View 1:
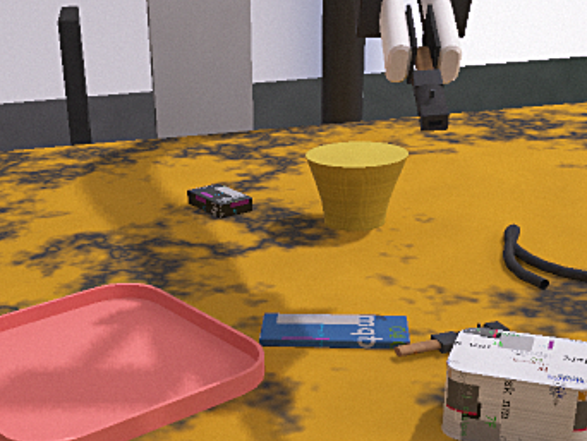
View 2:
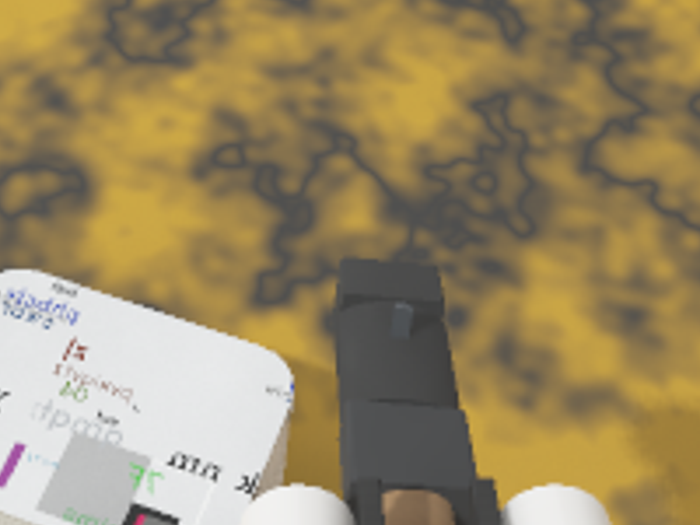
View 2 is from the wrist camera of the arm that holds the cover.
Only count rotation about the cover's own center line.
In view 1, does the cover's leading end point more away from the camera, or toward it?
Toward
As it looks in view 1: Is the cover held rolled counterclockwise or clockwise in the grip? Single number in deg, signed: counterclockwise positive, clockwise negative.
6
